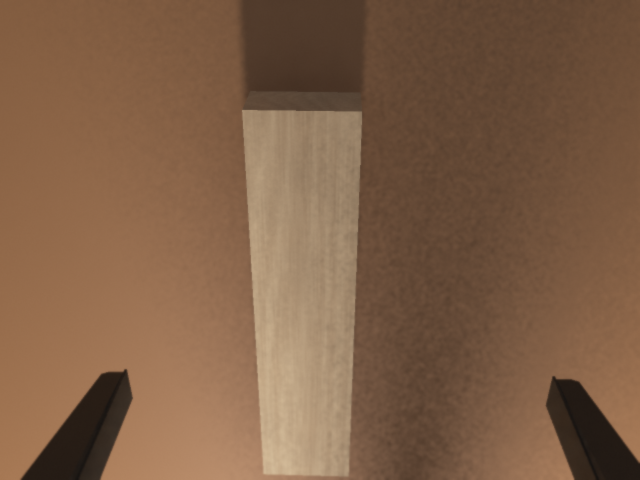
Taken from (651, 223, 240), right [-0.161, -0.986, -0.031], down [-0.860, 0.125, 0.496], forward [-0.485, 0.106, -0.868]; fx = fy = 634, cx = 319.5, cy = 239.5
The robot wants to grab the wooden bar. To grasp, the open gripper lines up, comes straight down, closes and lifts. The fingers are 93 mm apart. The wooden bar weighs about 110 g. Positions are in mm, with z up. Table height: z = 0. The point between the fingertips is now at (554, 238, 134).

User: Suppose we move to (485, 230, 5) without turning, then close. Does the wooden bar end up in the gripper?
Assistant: No

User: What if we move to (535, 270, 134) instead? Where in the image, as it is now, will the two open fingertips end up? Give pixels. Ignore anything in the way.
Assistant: (29, 454) and (412, 461)

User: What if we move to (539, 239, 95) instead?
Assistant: (181, 329) and (505, 333)
